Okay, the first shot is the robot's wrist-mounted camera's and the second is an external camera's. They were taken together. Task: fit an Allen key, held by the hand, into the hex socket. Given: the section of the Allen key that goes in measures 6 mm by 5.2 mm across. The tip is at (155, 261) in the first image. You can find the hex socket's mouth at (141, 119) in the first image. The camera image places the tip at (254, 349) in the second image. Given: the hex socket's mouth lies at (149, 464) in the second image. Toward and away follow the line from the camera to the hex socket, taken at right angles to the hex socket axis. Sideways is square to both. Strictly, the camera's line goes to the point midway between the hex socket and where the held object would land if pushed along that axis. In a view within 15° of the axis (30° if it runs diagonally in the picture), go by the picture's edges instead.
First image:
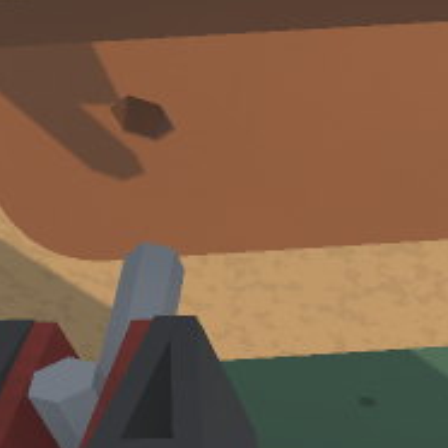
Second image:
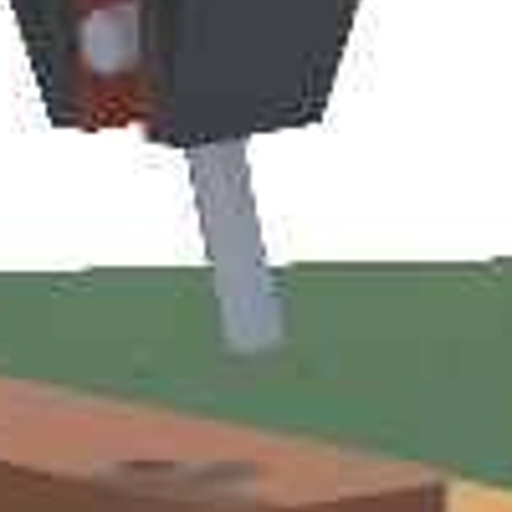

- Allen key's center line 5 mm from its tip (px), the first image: (149, 289)
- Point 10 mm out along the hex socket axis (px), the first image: (116, 185)
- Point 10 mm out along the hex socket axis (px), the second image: (153, 356)
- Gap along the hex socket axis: 9.8 mm
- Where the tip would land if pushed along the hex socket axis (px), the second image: (250, 453)
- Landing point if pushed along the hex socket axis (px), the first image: (176, 197)

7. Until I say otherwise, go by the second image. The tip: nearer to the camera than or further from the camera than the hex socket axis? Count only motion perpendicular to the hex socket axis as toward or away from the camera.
Further

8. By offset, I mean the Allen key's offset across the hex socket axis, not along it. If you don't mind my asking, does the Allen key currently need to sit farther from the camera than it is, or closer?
closer

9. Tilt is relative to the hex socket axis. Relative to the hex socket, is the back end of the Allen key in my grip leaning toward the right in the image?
No

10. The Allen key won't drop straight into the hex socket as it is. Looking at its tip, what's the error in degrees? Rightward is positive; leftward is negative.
+13°

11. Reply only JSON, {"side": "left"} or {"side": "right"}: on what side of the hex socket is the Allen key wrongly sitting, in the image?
{"side": "right"}

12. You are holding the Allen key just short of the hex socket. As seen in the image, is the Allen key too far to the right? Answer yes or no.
Yes

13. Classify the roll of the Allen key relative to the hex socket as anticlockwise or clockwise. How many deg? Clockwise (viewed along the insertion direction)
Clockwise, 3°
